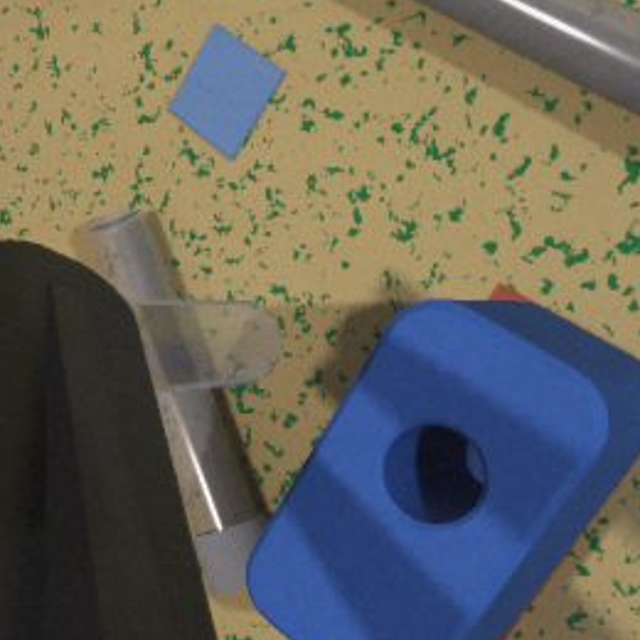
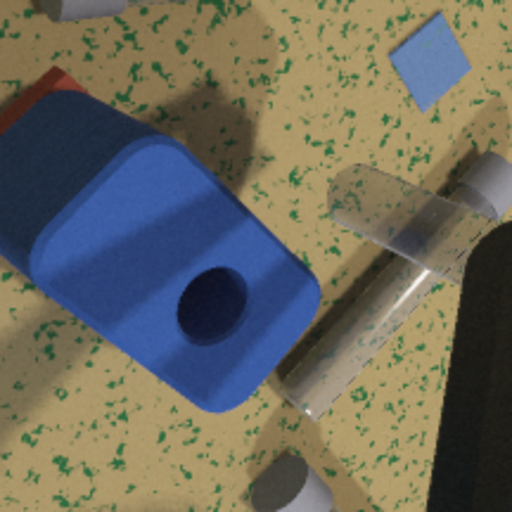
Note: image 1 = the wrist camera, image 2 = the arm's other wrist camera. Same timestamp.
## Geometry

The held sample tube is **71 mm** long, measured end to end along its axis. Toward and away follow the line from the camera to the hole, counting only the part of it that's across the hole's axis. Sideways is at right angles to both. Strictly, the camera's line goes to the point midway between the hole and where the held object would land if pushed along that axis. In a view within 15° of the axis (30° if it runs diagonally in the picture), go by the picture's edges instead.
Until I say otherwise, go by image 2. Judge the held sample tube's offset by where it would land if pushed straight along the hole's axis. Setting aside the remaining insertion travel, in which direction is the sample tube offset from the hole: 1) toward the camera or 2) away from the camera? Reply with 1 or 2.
2

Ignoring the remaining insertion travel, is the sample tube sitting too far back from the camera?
Yes.

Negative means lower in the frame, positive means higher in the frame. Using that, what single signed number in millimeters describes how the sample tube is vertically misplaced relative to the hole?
+27 mm
